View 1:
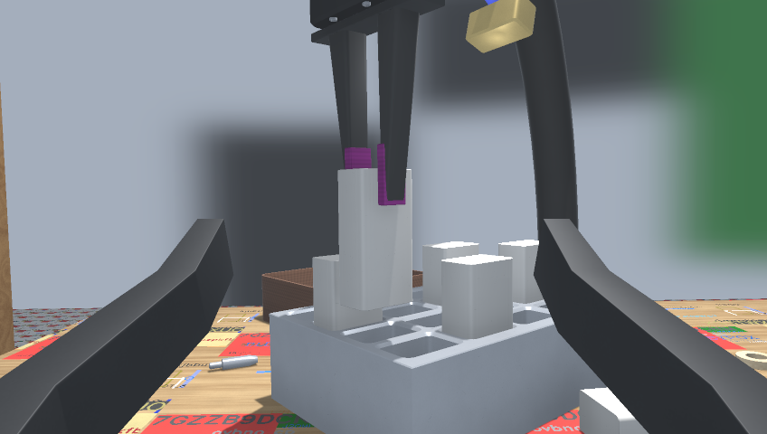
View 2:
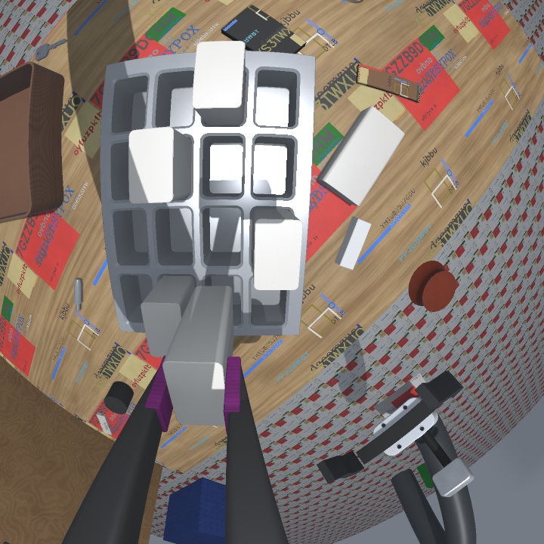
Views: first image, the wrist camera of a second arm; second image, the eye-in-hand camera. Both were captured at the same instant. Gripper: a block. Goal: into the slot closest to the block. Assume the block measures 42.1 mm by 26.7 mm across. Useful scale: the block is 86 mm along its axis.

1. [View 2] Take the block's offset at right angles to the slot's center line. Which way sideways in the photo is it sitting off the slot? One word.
left
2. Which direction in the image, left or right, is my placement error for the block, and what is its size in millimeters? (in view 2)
Left, 4.7 mm
